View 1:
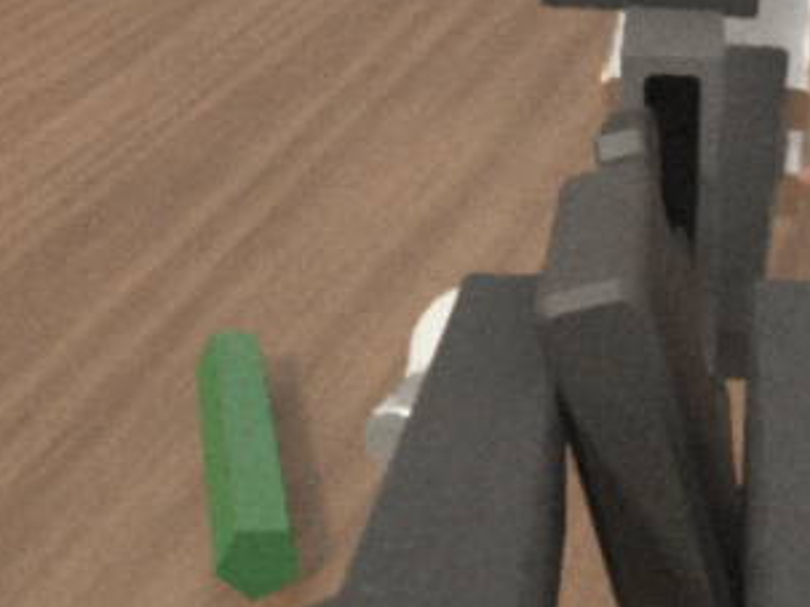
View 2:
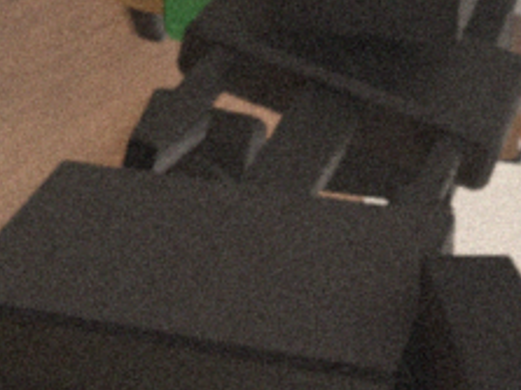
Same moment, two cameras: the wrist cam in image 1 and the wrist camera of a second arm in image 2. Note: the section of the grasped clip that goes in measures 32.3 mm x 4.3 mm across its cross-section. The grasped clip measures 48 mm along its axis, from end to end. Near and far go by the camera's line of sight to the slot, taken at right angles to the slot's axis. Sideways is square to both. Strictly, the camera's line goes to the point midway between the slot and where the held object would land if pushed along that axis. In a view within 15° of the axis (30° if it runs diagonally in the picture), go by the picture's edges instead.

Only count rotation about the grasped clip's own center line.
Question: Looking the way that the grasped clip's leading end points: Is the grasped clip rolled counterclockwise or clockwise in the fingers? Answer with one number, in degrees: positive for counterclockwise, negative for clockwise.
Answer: 16
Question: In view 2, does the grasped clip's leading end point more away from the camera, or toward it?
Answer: Toward
